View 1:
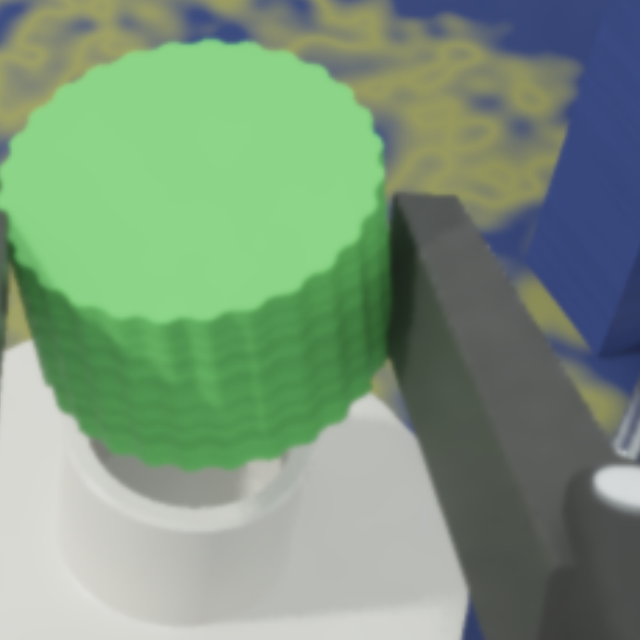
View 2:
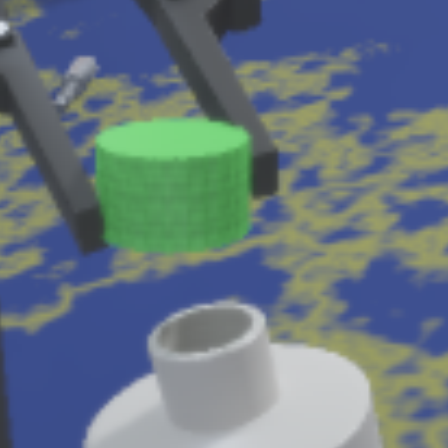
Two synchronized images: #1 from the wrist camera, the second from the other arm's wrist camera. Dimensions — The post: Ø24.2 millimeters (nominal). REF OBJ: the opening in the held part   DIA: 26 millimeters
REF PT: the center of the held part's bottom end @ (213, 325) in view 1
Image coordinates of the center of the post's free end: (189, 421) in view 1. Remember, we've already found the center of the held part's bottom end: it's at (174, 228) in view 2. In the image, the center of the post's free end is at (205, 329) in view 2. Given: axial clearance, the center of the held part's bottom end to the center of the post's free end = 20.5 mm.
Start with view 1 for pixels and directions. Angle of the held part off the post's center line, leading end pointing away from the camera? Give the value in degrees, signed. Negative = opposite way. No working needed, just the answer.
2

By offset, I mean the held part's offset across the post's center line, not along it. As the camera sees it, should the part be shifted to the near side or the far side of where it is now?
the far side

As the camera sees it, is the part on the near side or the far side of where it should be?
the near side

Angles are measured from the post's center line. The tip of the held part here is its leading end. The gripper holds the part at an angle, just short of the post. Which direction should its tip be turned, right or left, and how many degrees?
Left, 12 degrees

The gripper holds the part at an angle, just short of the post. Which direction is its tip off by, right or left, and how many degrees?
Right, 12 degrees

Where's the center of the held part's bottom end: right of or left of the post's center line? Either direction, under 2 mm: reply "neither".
neither

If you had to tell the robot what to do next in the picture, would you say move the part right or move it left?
I'd say move it left.
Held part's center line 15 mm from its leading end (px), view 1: (192, 204)
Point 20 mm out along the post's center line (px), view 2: (183, 239)
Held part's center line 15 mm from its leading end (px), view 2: (172, 155)
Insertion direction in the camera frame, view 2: [0.17, 0.92, 0.36]
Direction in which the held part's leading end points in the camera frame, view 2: [-0.02, 0.96, 0.28]
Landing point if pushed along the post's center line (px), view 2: (196, 320)
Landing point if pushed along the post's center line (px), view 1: (191, 468)

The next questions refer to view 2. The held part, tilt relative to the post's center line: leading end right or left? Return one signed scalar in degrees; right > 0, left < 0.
-11

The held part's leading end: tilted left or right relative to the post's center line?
Left
